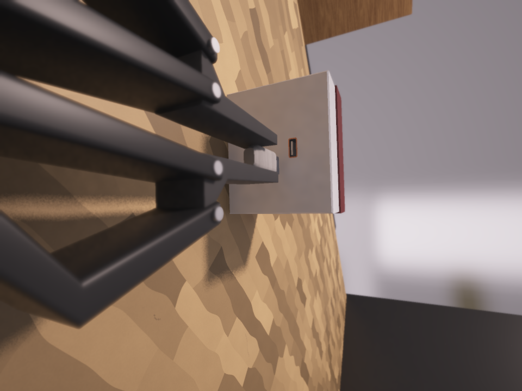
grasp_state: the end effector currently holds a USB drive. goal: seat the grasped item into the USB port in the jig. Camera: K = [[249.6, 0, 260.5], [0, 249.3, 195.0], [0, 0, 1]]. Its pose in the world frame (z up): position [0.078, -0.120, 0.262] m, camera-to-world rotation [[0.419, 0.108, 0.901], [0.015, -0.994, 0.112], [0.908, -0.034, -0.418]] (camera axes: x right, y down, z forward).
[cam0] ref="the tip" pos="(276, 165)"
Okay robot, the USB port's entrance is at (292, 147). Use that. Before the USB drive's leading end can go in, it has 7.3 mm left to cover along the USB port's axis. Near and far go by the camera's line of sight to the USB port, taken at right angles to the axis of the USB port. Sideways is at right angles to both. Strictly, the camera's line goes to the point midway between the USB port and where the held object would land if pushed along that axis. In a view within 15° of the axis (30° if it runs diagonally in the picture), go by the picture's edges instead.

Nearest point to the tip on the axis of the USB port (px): (289, 145)
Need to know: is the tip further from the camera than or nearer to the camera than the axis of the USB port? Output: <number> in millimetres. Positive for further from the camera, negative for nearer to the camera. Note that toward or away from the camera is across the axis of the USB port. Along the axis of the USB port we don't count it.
2.8
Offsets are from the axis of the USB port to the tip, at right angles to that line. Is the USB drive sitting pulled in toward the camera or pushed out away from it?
Pushed out away from the camera, 2.8 mm.
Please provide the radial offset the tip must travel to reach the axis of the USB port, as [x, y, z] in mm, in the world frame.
[-1.2, 12.7, 10.0]
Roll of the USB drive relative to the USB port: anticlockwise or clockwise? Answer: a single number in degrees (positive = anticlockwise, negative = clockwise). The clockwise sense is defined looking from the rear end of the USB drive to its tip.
0
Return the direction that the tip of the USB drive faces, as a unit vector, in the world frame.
[1.00, 0.10, 0.00]
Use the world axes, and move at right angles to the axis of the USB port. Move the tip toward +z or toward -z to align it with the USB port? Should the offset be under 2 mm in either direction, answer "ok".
+z
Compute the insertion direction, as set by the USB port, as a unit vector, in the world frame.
[1.00, 0.10, 0.00]
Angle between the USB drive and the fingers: 0°
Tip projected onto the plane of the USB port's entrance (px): (279, 167)
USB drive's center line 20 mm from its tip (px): (264, 162)
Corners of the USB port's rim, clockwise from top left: (289, 139), (295, 138), (296, 156), (289, 156)
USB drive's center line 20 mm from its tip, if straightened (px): (264, 162)
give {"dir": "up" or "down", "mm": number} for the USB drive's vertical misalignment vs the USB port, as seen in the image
{"dir": "down", "mm": 15.9}
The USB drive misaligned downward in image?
Yes
